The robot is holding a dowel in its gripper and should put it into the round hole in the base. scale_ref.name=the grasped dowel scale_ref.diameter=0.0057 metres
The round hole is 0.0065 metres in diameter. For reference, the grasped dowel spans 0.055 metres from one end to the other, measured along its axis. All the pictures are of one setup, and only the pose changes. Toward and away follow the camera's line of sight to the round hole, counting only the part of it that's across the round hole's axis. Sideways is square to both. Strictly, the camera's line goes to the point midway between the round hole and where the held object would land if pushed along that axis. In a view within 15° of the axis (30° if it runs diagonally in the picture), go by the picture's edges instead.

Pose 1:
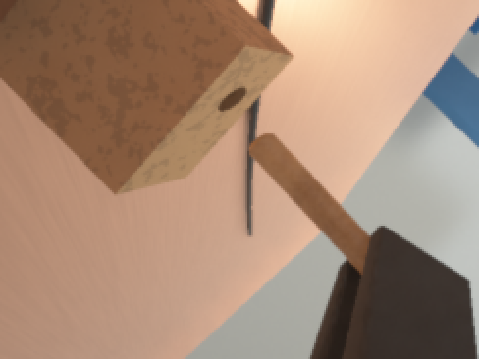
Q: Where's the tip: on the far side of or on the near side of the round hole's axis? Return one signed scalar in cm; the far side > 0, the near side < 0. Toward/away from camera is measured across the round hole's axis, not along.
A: -0.28
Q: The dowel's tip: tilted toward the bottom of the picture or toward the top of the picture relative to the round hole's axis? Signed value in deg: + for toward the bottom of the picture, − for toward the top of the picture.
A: -2
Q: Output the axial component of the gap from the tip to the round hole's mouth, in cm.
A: 1.03 cm

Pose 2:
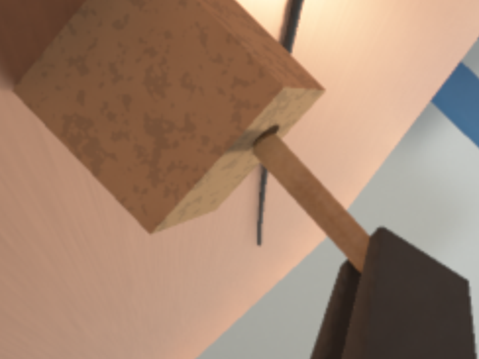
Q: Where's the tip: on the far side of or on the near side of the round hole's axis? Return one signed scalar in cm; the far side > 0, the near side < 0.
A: -0.03
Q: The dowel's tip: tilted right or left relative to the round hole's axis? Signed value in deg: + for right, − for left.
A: 2
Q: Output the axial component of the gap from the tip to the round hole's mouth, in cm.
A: 0.02 cm

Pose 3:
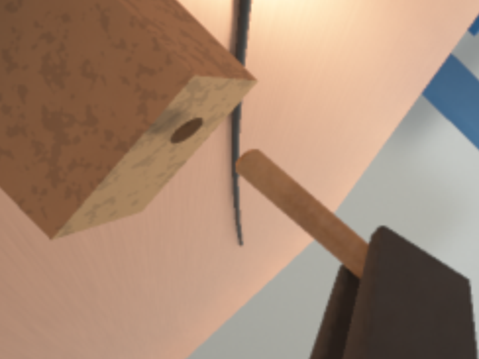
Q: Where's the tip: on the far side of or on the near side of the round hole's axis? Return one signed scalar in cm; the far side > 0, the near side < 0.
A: 0.41
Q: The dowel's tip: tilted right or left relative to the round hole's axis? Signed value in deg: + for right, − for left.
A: -4
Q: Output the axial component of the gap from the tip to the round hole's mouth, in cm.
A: 0.90 cm

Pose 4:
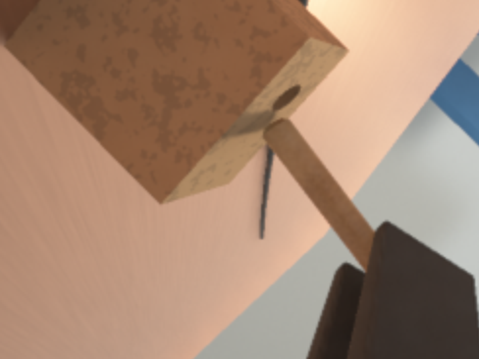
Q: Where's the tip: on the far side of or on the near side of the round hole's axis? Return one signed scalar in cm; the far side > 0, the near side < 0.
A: 0.32
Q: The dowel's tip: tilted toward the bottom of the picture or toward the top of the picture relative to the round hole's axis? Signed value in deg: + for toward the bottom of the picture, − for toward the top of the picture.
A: -8
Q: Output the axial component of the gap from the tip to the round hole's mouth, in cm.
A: 0.09 cm

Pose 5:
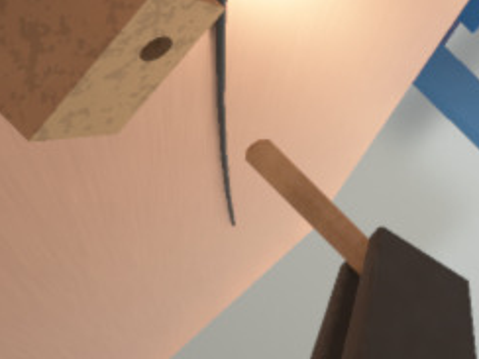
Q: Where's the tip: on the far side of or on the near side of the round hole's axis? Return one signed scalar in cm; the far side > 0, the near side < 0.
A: 0.00
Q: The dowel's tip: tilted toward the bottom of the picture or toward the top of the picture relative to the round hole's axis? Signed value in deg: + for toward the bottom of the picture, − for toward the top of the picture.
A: 0
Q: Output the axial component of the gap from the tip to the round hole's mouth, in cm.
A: 2.66 cm

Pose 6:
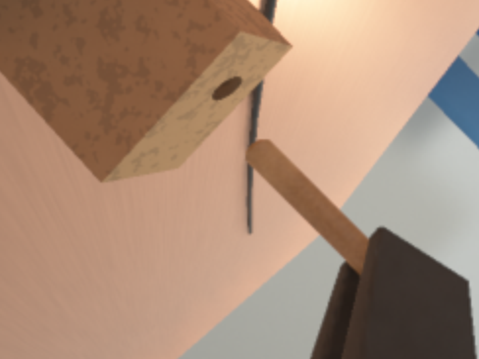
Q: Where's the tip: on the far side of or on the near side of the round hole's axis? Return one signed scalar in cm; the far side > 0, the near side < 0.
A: 0.19
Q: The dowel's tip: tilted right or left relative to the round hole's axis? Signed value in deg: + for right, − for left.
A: -2
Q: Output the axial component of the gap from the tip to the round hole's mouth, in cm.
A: 1.13 cm

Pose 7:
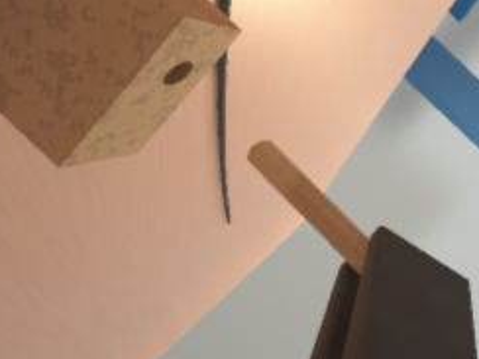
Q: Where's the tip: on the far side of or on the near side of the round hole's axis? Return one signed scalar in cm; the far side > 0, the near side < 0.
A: -0.15
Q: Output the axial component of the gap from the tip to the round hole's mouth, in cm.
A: 2.15 cm

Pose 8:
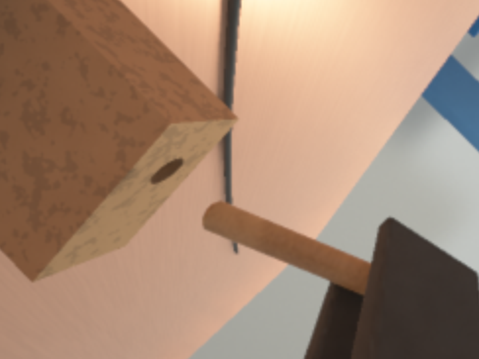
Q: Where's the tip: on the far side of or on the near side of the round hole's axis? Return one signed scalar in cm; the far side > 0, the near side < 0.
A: 0.15
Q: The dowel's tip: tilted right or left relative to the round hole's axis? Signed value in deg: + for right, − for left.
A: -21
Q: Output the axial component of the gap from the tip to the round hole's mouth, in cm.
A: 1.03 cm
